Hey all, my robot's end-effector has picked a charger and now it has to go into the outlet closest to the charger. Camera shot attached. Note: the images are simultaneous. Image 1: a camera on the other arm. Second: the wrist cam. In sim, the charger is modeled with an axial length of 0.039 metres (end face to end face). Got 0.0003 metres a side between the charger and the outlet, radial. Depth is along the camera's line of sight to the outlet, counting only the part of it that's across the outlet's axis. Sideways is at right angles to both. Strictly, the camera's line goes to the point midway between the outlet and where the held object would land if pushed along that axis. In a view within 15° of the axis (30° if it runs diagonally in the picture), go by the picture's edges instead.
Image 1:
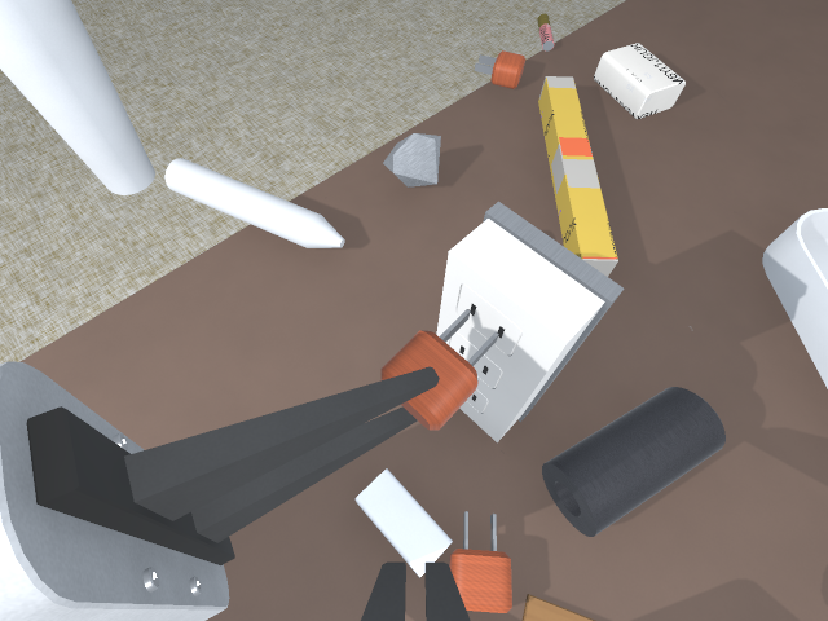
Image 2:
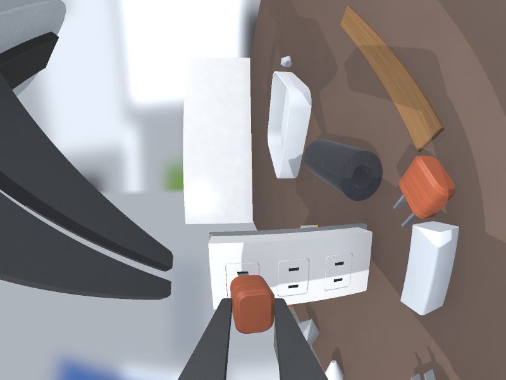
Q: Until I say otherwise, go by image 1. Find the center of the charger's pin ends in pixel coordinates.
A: (482, 324)

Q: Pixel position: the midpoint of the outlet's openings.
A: (486, 321)

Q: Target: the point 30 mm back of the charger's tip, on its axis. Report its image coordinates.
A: (423, 385)

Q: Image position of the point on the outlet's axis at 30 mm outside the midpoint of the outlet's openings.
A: (427, 377)

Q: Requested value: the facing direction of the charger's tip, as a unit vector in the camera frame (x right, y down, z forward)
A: [0.69, -0.67, 0.28]

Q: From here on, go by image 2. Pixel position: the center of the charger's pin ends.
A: (243, 283)

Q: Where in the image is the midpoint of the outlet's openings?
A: (243, 281)

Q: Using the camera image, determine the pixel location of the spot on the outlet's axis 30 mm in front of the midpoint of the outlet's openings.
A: (246, 305)

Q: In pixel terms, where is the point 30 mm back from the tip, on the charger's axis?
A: (252, 306)

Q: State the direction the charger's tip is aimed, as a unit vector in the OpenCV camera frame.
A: [-0.20, 0.00, 0.98]

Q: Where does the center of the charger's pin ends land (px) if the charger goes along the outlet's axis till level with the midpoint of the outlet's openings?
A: (242, 282)

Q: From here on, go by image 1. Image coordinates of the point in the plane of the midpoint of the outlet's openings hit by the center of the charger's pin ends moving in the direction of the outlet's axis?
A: (486, 320)

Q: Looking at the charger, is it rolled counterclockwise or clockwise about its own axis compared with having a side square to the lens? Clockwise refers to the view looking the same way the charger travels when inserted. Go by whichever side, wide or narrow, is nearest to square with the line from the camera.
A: counterclockwise

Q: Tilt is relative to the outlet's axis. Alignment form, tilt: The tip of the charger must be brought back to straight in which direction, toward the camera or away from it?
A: The tip must be brought back 5.8° away from the camera.

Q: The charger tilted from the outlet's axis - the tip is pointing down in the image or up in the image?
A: up
